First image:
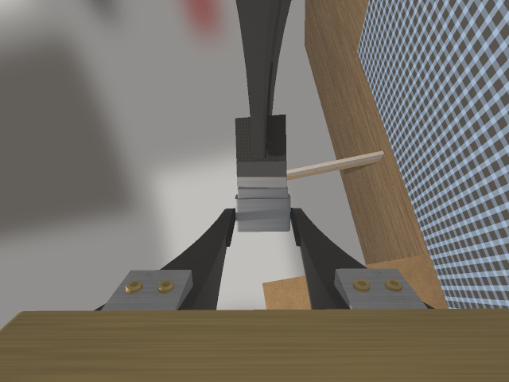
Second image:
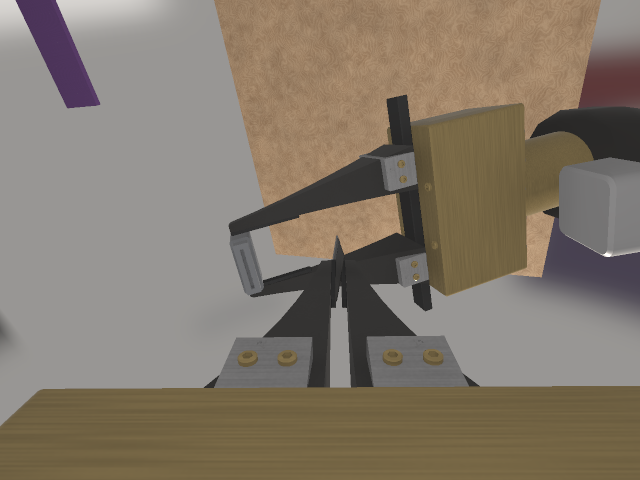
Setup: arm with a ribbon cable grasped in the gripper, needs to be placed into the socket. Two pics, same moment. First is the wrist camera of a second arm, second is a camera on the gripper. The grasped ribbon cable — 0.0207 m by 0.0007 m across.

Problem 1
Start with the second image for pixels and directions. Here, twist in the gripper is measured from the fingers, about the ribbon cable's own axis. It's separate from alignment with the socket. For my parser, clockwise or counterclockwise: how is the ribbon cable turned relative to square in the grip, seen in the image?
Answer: clockwise
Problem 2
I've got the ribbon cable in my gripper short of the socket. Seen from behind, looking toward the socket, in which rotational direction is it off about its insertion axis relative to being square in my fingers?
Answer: Clockwise
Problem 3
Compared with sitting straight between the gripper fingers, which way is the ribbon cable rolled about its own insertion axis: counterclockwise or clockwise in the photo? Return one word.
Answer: clockwise
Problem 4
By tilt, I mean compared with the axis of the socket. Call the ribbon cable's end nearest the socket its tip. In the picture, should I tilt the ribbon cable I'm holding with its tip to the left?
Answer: Yes
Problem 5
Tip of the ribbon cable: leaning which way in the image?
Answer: Right
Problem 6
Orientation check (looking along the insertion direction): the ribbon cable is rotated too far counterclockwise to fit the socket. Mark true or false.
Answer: False
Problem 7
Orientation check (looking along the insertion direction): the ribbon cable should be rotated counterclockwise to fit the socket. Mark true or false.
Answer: True
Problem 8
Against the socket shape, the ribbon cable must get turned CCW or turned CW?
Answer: CCW
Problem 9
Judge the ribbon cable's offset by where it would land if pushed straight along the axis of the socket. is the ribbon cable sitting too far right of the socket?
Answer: yes
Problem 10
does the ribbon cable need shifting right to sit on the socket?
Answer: no
